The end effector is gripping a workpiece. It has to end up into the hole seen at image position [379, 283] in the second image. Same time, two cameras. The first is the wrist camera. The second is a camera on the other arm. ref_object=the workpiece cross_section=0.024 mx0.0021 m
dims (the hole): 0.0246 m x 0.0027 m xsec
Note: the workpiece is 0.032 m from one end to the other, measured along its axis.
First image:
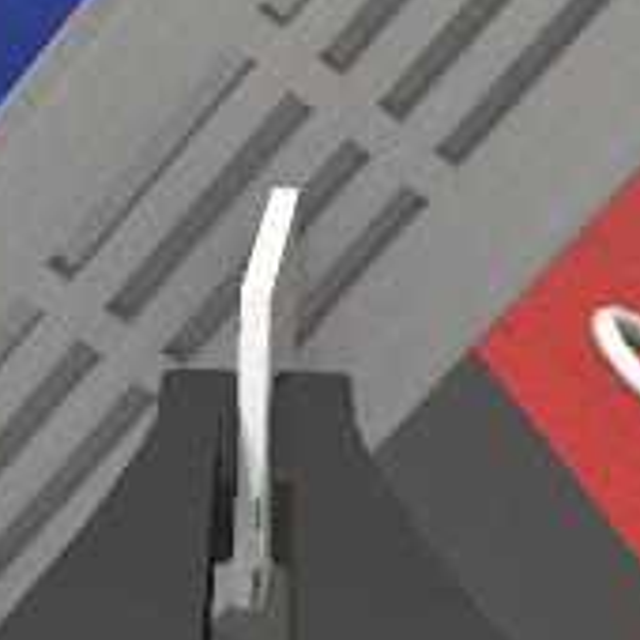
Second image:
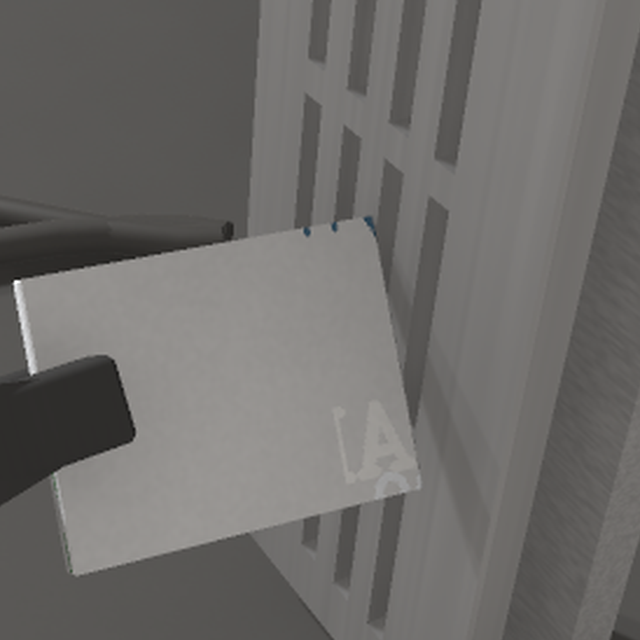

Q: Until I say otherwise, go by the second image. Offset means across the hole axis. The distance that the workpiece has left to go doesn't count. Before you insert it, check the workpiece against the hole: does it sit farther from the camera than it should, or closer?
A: Closer
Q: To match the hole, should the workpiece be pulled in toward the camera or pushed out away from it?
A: Pushed out
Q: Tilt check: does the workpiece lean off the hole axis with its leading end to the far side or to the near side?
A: near side
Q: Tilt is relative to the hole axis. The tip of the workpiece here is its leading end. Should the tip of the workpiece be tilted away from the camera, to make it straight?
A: Yes
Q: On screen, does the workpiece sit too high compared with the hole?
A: No
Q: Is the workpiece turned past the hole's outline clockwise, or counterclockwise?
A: counterclockwise
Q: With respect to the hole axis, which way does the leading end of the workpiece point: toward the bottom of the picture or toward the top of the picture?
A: down
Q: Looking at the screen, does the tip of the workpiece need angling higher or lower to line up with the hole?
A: Higher
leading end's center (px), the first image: (281, 328)
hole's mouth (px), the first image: (264, 256)
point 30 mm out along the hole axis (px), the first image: (261, 405)
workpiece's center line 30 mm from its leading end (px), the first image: (253, 445)
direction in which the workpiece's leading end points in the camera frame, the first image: [0.11, -0.34, 0.94]
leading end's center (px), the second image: (393, 351)
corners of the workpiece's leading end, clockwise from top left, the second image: (362, 217), (373, 215), (424, 487), (412, 485)
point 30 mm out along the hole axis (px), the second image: (73, 387)
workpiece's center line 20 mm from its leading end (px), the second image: (181, 397)
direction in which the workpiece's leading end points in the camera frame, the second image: [0.93, -0.18, 0.33]
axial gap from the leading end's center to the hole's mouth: 1 mm
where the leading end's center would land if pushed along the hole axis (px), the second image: (407, 346)
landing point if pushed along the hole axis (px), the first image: (281, 322)
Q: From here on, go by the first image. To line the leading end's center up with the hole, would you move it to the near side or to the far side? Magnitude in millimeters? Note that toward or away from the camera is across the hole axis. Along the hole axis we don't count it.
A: near side, 6 mm
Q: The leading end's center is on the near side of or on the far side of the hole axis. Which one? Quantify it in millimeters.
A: far side, 6 mm
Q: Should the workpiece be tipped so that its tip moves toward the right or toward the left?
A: Its tip should move toward the left.
